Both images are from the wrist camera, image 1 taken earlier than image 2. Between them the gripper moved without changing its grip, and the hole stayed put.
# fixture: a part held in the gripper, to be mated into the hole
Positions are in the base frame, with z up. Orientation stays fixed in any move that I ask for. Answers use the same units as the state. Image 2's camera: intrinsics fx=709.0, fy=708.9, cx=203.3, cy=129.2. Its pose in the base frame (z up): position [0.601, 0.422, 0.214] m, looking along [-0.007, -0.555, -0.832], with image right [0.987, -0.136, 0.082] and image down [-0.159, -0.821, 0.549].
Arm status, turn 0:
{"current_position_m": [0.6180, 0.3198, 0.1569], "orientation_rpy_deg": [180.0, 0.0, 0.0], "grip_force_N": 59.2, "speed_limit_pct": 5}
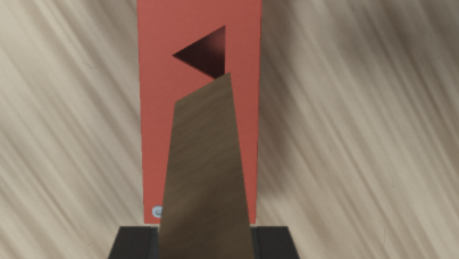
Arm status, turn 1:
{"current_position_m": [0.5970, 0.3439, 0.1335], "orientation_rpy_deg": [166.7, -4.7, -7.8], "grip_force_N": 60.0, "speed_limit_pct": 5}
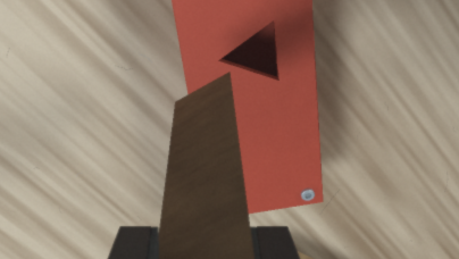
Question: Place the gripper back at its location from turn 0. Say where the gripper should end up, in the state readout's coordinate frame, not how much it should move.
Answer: [0.6180, 0.3198, 0.1569]

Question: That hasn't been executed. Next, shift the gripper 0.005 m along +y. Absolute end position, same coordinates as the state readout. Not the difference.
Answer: [0.5970, 0.3489, 0.1335]
